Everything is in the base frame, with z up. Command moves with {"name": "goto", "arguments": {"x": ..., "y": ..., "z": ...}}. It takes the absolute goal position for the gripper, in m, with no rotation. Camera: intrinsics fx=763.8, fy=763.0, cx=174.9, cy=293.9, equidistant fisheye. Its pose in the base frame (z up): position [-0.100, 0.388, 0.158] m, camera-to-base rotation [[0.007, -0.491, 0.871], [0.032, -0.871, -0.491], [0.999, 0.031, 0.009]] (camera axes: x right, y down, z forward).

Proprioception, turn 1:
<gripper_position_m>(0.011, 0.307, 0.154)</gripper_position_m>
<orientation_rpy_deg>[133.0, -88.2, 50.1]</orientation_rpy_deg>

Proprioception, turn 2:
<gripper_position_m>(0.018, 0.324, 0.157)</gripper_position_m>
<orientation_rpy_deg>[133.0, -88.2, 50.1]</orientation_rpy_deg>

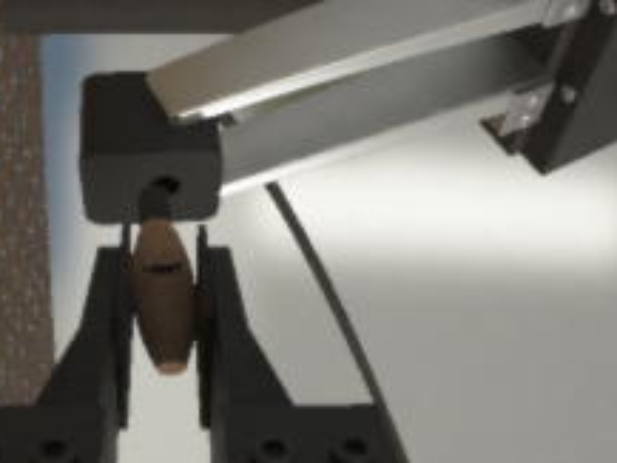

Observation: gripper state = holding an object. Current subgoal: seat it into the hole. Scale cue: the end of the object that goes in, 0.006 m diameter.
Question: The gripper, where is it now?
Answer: (0.018, 0.324, 0.157)
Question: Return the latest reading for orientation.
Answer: [133.0, -88.2, 50.1]
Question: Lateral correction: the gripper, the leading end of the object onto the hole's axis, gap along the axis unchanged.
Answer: {"name": "goto", "arguments": {"x": 0.024, "y": 0.314, "z": 0.160}}
